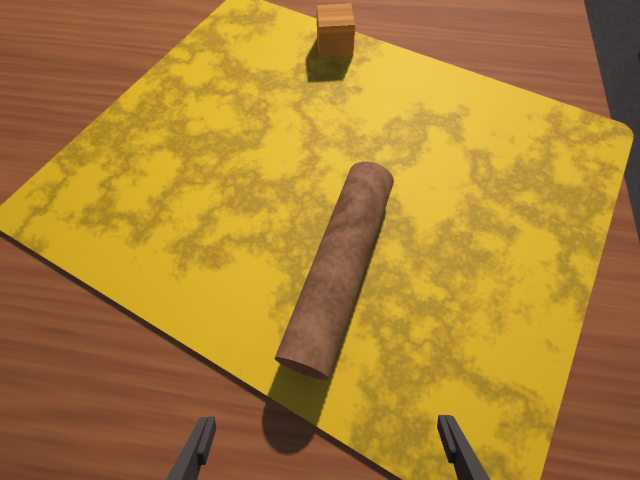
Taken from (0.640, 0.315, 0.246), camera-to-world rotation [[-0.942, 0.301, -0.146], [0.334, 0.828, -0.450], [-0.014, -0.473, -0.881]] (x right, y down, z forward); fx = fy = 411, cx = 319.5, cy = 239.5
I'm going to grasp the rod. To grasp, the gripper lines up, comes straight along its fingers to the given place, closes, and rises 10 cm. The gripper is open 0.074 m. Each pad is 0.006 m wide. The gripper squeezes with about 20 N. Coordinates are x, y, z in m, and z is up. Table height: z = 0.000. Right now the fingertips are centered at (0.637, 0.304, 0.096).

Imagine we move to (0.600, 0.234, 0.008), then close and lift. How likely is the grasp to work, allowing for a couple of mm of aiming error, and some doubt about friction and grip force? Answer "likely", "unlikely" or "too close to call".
likely

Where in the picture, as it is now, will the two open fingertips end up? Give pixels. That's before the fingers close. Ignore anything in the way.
(282, 294) and (403, 293)

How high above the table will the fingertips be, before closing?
0.008 m
